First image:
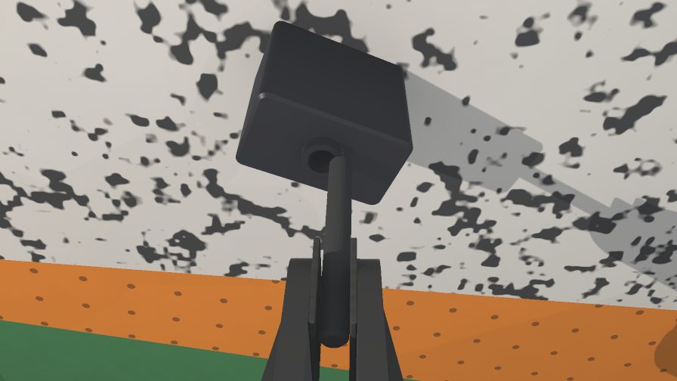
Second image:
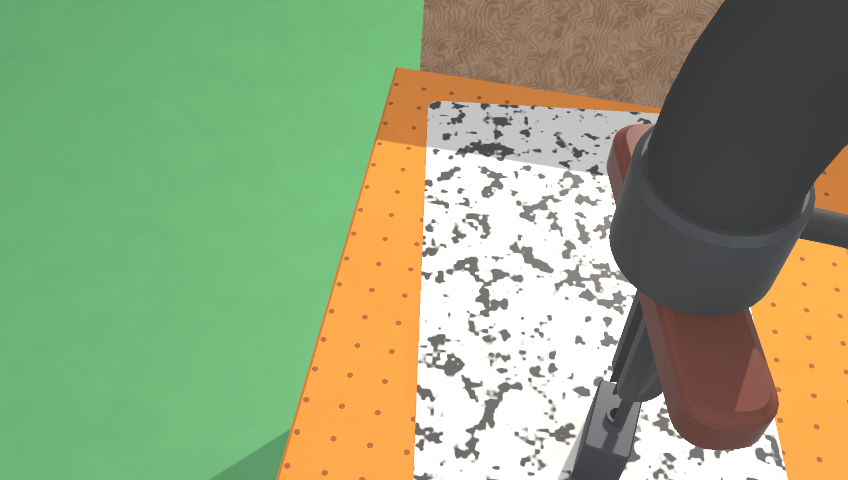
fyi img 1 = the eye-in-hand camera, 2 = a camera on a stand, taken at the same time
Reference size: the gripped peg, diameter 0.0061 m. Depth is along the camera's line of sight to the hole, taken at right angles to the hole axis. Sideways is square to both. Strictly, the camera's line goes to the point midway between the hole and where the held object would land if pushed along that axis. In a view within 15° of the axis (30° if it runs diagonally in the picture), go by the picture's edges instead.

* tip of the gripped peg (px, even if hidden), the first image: (340, 163)
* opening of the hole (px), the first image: (322, 161)
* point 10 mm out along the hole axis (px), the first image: (320, 187)
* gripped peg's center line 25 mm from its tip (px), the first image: (337, 232)
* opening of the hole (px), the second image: (617, 414)
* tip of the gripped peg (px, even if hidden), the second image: (618, 422)
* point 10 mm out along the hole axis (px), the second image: (621, 405)
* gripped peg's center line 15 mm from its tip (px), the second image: (624, 408)
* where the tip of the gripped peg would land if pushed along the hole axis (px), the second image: (618, 422)
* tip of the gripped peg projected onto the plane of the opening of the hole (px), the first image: (340, 162)
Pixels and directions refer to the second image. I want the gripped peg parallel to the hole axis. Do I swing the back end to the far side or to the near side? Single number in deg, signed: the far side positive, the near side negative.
-0.7
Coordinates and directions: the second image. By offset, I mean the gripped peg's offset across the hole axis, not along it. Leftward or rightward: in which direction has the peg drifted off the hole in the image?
Rightward
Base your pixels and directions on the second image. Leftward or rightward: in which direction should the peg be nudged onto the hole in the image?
Leftward
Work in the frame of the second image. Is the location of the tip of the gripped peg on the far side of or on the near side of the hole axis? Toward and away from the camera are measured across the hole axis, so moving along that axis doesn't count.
near side
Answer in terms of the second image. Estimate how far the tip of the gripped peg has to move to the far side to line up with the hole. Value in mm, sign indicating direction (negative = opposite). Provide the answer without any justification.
4
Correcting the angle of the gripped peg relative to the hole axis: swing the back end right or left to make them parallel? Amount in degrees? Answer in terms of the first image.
0.7° right
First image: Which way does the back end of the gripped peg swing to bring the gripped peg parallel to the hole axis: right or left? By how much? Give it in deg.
0.7° right
